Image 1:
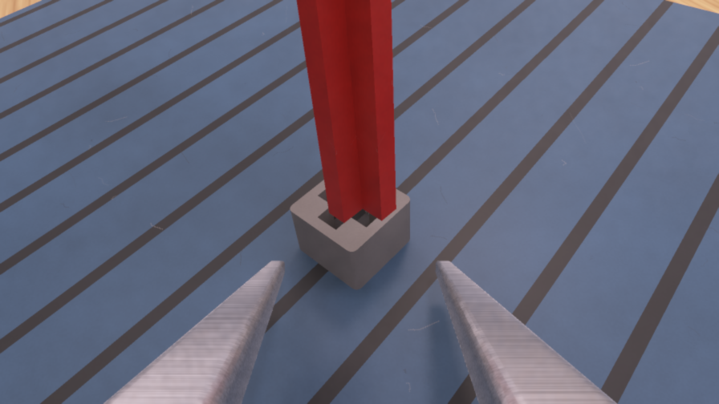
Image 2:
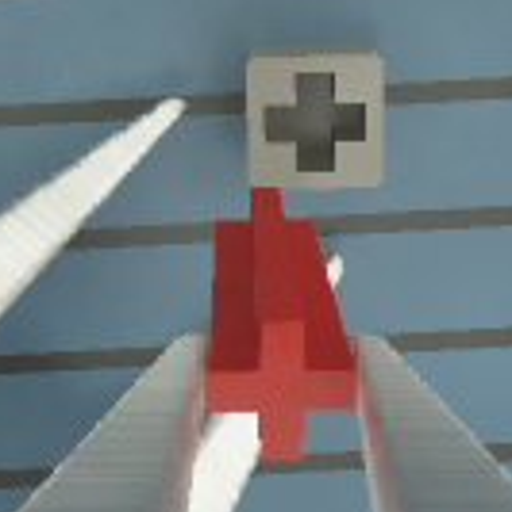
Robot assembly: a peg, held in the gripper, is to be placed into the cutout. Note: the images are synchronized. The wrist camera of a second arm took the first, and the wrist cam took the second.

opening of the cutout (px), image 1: (349, 203)
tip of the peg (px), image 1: (362, 198)
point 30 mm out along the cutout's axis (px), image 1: (342, 140)
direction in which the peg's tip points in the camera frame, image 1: [0.06, 0.71, 0.70]
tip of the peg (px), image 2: (263, 233)
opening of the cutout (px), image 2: (315, 123)
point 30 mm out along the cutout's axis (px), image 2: (320, 149)
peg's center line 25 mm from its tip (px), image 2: (267, 264)
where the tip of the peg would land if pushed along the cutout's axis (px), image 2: (264, 203)
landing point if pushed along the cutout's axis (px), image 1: (367, 252)
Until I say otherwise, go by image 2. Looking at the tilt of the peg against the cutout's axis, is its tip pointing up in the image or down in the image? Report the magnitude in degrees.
down, 2 degrees
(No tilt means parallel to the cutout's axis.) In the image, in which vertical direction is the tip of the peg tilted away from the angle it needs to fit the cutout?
Down
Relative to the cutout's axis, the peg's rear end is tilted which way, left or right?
right
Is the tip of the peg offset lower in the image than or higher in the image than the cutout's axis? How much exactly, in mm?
lower, 19.7 mm
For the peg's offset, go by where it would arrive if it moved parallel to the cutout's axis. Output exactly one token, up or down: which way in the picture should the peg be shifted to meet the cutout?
up
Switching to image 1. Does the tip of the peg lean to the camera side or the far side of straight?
It leans to the camera side, by 3°.
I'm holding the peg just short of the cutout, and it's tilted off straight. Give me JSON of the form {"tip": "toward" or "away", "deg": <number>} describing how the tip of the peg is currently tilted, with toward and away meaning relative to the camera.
{"tip": "toward", "deg": 3}
